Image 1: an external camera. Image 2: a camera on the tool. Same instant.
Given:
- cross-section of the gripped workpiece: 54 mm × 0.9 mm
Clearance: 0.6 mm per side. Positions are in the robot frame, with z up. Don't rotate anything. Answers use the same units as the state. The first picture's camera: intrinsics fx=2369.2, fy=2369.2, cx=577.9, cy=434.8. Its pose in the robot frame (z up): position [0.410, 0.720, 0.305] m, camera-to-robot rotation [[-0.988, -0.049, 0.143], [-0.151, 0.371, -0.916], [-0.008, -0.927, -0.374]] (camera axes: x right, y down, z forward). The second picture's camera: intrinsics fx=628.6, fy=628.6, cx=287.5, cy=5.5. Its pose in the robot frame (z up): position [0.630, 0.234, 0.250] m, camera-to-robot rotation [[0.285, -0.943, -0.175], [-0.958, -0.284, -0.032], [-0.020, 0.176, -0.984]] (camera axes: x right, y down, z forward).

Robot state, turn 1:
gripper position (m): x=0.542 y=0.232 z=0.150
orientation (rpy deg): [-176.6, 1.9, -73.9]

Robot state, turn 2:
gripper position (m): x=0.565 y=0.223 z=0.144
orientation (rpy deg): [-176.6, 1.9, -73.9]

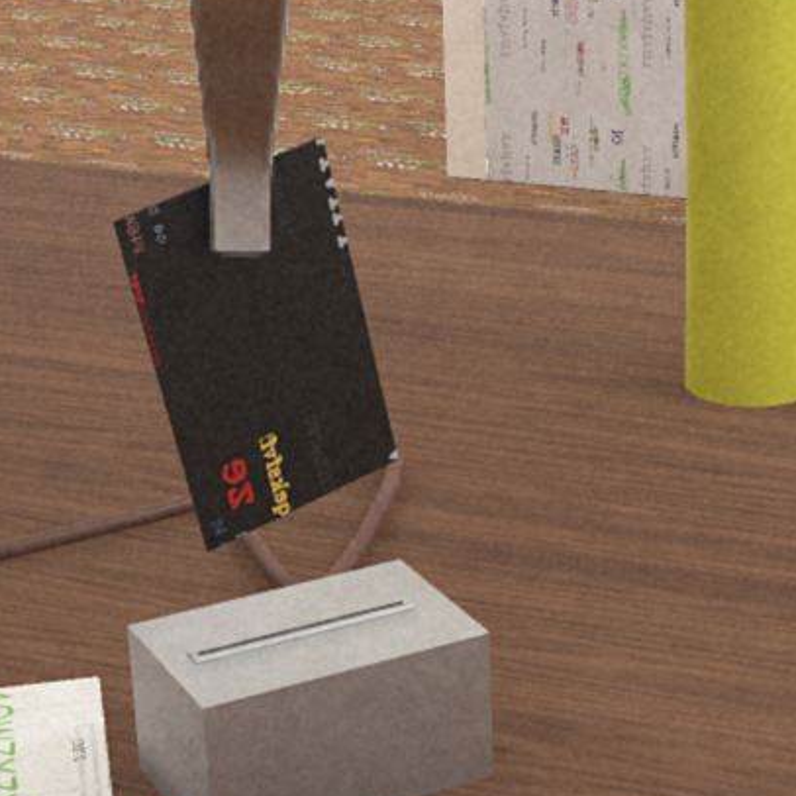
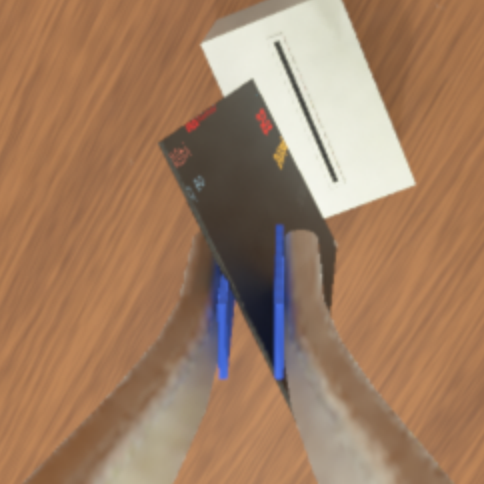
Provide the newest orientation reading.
[-176.6, 1.9, -73.9]
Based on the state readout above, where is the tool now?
x=0.565 y=0.223 z=0.144
